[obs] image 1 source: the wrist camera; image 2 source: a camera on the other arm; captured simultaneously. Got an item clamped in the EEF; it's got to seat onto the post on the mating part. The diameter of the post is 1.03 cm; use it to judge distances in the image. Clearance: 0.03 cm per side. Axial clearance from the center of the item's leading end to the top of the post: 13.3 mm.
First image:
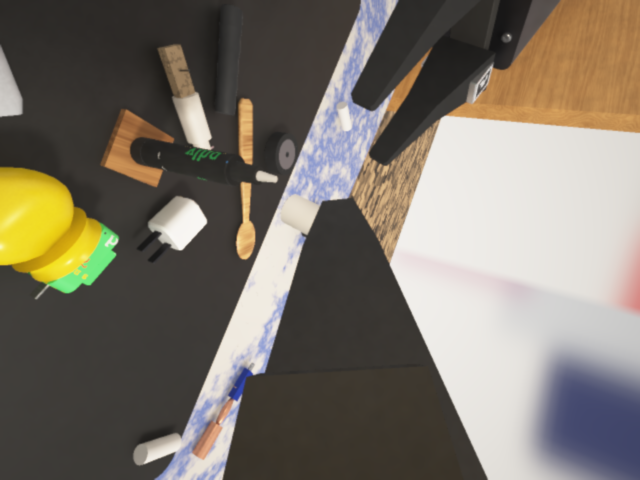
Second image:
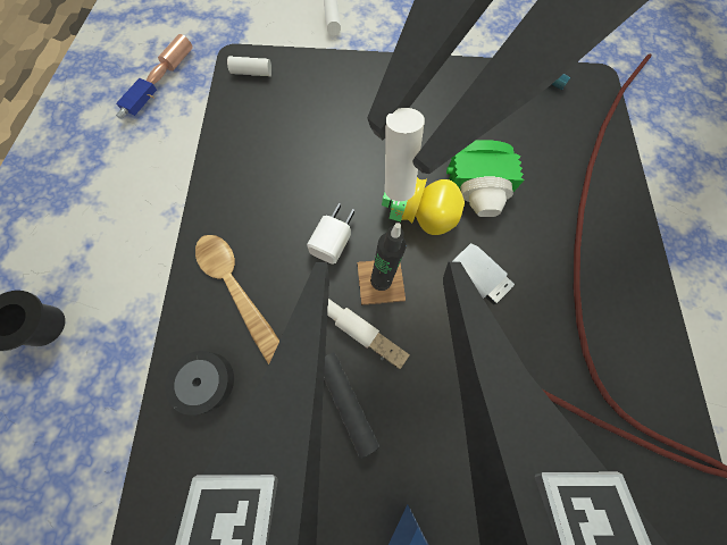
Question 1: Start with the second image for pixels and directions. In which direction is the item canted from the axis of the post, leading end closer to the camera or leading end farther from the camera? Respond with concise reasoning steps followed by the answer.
If it were straight, the item would be seen about 33° from end-on
It's seen about 42° from end-on
Its back end leans 42 - 33 = 9° farther from the camera, so its leading end points closer to the camera
=> closer
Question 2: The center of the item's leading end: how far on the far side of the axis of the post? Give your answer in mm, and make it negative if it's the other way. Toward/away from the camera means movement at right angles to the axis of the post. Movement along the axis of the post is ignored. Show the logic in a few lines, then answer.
The second image: leading end at (399, 190), post at (397, 225)
The first image: leading end at (289, 208), post at (275, 179)
Let g be the gap along the axis, d the offset away from the second image's camera, and s the offset to the right in the second image
s ≈ -3.8 mm
In the second image it looks 16.6 mm out along the axis: 0.45 g + 0.89 d + 0.02 s = 16.6
In the first image it looks 8.9 mm out along the axis: 0.83 g - 0.33 d - 0.45 s = 8.9
Solving: g = 13.4 mm, d = 12.0 mm
=> 12.0
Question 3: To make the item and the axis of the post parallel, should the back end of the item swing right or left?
right
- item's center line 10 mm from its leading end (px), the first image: (307, 217)
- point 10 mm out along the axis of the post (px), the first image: (292, 182)
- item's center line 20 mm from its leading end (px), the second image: (402, 158)
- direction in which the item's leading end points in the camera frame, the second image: [0.04, 0.47, 0.88]
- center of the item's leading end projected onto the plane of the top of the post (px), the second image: (396, 203)
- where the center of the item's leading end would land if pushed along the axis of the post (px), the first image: (266, 202)
